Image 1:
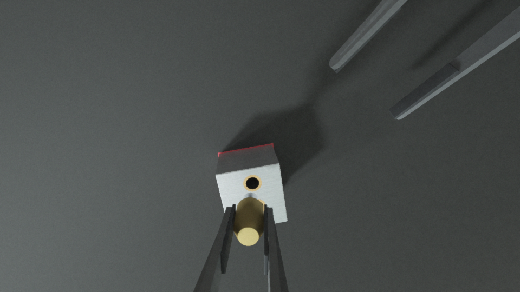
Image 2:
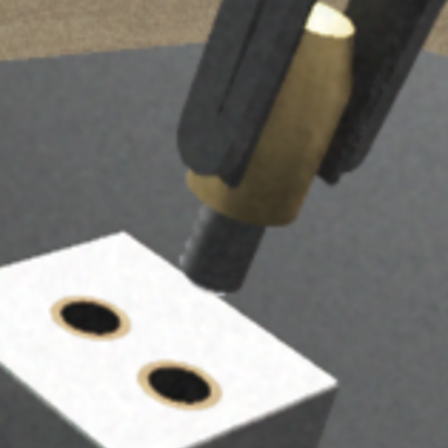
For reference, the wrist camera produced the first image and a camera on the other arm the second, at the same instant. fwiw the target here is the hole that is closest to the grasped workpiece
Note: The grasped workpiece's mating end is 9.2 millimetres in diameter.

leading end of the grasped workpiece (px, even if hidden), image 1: (250, 197)
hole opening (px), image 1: (252, 183)
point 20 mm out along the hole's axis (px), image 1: (254, 198)
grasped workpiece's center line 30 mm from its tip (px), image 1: (248, 225)
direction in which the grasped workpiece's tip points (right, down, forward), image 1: [0.00, -0.27, 0.96]
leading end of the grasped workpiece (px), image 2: (207, 282)
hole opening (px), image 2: (179, 385)
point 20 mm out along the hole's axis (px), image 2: (213, 264)
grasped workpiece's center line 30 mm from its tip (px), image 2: (286, 85)
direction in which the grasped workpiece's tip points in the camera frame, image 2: [-0.27, 0.76, 0.59]
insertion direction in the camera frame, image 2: [-0.17, 0.79, 0.60]
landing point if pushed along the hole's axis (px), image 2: (181, 374)
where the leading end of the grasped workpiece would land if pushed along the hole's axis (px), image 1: (249, 186)

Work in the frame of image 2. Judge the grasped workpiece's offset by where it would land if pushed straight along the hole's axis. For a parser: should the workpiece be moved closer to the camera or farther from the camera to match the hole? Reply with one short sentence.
It should be moved closer to the camera.

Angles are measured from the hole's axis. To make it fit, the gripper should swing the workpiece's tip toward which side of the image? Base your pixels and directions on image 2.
Right

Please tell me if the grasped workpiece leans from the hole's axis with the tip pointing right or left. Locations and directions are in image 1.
right

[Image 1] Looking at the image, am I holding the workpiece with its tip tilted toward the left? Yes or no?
No
